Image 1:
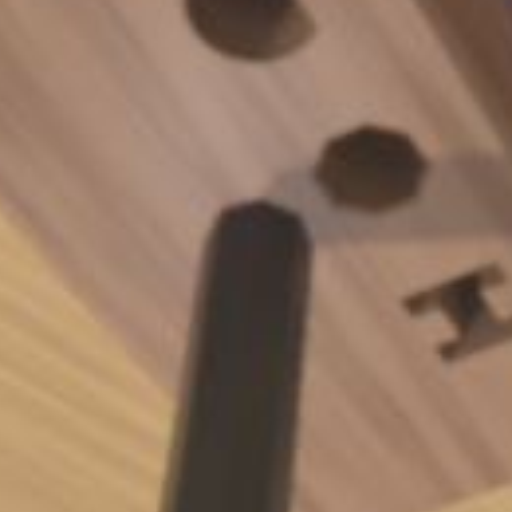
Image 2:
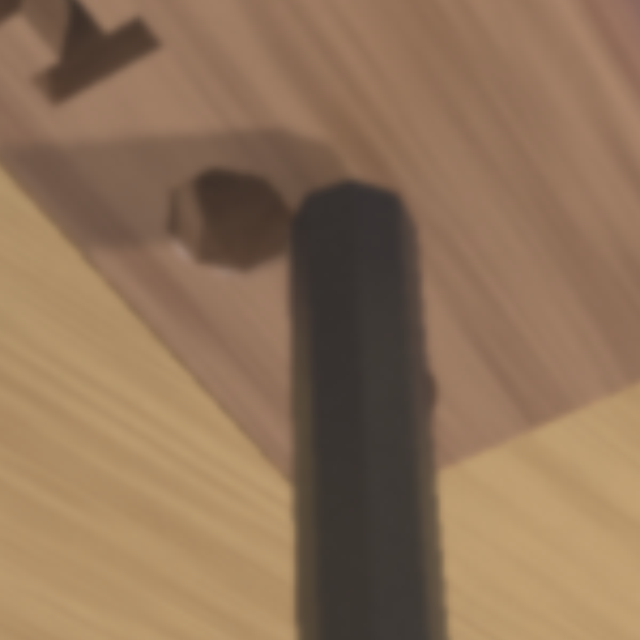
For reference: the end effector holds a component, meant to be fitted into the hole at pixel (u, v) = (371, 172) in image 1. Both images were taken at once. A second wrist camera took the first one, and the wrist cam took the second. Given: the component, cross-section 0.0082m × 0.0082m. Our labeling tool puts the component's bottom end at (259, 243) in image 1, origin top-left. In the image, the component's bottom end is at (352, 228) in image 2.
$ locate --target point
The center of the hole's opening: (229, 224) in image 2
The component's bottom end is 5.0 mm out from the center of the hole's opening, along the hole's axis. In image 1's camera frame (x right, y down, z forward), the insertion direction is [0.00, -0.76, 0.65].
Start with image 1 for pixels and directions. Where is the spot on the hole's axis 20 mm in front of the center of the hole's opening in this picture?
(377, 348)

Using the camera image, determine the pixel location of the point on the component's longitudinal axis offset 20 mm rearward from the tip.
(238, 405)

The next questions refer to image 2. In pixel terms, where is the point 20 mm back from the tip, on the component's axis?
(363, 450)

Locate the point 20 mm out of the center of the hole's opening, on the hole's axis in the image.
(209, 412)

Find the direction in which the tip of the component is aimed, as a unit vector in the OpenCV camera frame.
[-0.08, -0.82, 0.57]

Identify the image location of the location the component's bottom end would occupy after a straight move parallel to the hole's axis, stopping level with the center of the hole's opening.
(354, 184)

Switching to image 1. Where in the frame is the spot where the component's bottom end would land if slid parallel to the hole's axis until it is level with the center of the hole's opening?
(260, 202)

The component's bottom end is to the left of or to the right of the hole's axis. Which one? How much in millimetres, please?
9.1 mm left

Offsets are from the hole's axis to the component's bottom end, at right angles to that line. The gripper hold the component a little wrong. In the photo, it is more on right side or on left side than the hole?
Left side

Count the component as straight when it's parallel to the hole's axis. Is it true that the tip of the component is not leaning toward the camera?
Yes

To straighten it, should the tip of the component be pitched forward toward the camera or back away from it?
The tip should be pitched forward toward the camera.

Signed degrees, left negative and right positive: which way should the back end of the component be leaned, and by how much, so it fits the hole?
+3°

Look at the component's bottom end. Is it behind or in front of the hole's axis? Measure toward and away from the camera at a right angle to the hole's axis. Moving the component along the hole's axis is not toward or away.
behind

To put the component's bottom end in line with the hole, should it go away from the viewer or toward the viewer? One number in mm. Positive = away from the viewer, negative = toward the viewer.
-3.2
